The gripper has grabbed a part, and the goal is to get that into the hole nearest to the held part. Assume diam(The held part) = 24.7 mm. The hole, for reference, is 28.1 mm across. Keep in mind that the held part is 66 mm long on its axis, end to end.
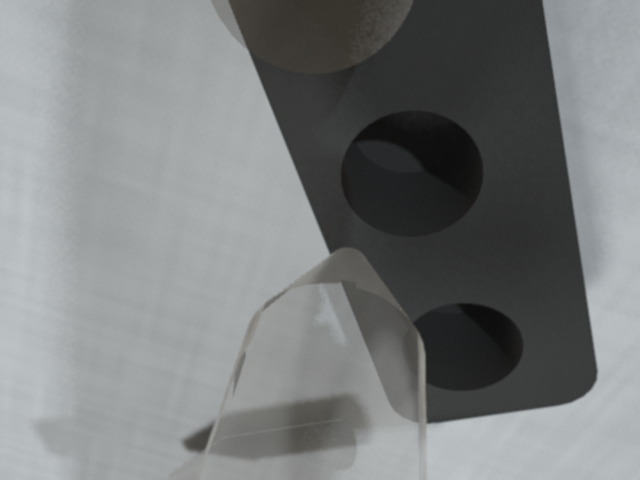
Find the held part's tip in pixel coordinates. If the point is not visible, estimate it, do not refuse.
(348, 262)
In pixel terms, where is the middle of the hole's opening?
(411, 177)
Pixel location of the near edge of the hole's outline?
(415, 110)
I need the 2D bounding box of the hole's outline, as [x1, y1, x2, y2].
[340, 110, 483, 236]
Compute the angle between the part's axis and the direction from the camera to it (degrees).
35°
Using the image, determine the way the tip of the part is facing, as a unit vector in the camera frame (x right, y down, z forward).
[0.13, -0.54, 0.83]
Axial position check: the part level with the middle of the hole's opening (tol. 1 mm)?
No
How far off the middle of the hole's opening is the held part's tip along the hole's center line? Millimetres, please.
26.7 mm
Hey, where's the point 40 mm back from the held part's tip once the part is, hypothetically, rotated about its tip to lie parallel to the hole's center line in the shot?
(324, 468)
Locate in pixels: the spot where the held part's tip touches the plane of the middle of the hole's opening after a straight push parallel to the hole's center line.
(356, 186)
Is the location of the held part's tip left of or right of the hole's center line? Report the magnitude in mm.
Left, 10.7 mm
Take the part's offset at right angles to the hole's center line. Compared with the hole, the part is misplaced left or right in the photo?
Left
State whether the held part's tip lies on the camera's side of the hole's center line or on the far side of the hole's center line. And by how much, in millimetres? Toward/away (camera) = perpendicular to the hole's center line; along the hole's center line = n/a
Far side, 2.4 mm
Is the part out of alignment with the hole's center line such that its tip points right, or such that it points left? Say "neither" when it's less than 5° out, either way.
neither
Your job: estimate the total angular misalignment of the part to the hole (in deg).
1°
